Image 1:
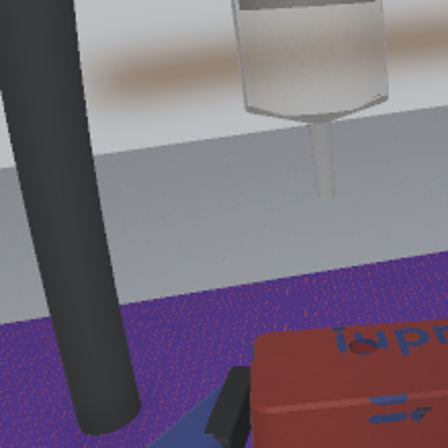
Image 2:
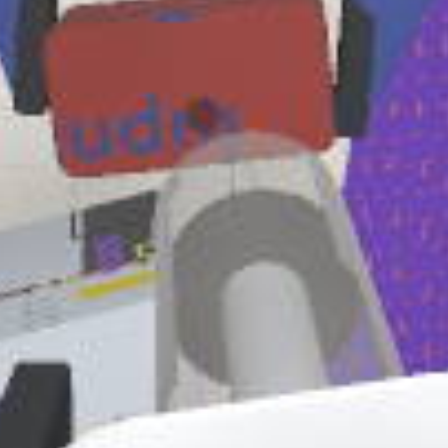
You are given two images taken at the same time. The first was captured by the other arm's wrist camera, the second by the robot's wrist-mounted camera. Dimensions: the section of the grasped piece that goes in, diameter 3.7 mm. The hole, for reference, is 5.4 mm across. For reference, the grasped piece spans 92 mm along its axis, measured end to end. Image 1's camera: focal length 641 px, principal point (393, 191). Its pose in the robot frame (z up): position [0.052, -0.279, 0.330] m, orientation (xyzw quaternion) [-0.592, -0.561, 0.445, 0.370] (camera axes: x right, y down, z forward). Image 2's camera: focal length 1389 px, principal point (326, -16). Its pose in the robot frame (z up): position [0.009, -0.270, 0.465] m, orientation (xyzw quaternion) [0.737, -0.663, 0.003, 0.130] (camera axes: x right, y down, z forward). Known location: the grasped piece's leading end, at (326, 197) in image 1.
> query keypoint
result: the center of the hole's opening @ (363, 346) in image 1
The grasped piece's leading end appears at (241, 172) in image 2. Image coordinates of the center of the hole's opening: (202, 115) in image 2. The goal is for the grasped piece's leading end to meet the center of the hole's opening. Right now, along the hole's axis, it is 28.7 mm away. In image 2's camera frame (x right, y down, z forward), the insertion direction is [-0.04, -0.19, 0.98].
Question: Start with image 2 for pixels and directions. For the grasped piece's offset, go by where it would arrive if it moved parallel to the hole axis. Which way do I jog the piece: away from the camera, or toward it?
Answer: away

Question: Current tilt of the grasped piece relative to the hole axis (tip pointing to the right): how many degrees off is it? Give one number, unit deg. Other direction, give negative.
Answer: -5.2

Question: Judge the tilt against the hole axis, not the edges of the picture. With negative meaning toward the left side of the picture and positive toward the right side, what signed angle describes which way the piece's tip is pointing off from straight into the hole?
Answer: -5.2°

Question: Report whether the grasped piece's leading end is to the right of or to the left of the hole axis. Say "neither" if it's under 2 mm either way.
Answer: Right

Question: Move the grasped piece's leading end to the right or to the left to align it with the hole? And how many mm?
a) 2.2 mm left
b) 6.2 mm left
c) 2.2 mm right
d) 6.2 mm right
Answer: b

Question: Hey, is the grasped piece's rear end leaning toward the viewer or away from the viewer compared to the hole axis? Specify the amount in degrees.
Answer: Away, 2.3 deg

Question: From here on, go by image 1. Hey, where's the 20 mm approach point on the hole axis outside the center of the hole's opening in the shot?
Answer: (364, 243)

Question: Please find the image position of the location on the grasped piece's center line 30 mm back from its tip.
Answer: (308, 7)

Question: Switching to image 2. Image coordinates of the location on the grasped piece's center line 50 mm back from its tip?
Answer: (276, 370)

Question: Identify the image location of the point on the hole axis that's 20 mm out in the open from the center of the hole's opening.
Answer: (195, 157)

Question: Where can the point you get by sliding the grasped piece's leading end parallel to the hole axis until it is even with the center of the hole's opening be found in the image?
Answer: (245, 109)

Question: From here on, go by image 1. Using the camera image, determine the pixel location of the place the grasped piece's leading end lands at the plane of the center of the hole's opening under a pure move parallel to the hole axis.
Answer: (327, 349)
